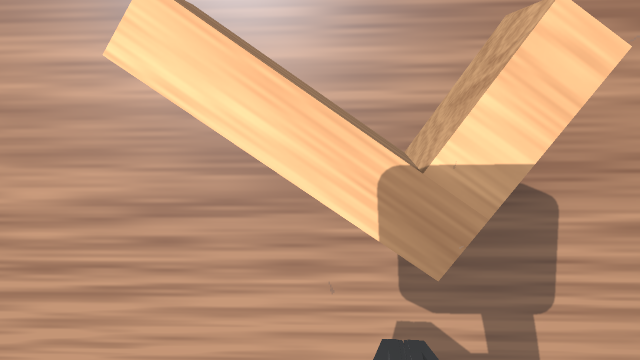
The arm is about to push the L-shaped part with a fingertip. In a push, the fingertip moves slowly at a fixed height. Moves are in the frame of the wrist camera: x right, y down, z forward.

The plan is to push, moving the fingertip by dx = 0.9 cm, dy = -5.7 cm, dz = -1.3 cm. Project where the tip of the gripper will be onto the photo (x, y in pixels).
(454, 117)

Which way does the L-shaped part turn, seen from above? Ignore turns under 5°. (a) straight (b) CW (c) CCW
c

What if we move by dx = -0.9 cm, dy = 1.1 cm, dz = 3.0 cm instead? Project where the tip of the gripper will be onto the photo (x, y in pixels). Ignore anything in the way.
(358, 344)

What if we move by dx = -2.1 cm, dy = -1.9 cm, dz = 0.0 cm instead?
(319, 270)

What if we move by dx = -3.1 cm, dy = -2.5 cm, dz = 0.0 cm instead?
(280, 250)
